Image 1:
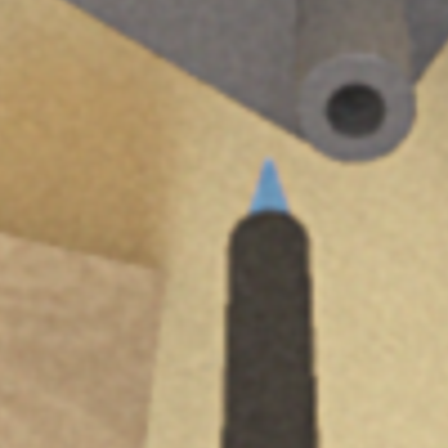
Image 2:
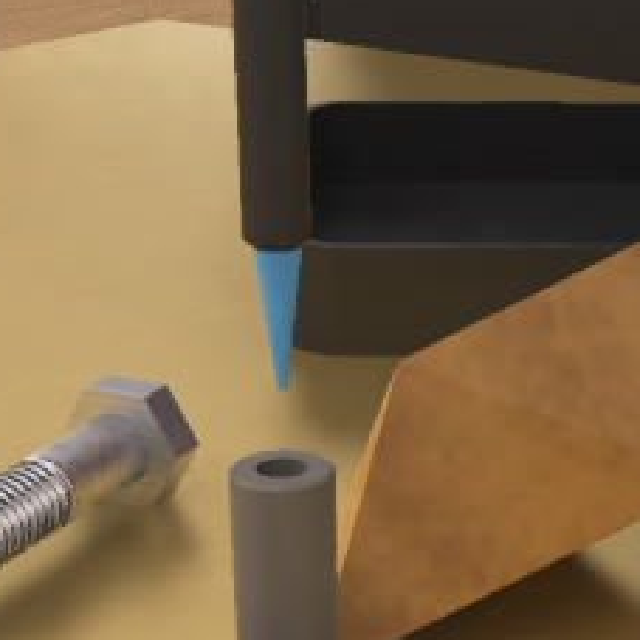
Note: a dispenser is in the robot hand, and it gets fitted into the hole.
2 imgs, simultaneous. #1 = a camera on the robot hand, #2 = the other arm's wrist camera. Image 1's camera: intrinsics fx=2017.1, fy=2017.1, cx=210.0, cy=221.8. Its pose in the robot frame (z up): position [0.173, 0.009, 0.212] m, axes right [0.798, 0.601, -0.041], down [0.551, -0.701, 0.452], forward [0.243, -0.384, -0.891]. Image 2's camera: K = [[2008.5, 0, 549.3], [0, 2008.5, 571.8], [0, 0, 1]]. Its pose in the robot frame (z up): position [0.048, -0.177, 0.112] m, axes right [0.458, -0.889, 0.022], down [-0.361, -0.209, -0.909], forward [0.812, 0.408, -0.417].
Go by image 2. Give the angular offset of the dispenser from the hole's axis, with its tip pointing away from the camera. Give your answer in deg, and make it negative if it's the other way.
-1

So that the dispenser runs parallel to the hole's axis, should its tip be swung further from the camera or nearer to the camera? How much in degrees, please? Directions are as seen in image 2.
Further, 1°

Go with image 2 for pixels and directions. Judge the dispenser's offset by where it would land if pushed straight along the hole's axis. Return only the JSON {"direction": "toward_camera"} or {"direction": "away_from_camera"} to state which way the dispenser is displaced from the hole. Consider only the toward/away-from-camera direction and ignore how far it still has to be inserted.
{"direction": "toward_camera"}

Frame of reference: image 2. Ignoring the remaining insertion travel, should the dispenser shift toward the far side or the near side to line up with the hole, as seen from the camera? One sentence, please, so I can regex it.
It should shift toward the far side.
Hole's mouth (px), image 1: (355, 110)
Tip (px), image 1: (268, 163)
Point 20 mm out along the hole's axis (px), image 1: (360, 198)
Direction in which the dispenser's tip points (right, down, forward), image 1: [0.02, -0.45, 0.89]
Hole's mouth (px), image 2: (281, 468)
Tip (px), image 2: (282, 388)
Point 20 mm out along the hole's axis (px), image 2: (275, 301)
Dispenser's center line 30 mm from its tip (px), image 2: (272, 111)
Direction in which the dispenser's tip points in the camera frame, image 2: [-0.02, 0.92, 0.40]
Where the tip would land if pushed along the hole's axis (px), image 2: (286, 496)
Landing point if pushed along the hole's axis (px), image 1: (270, 109)
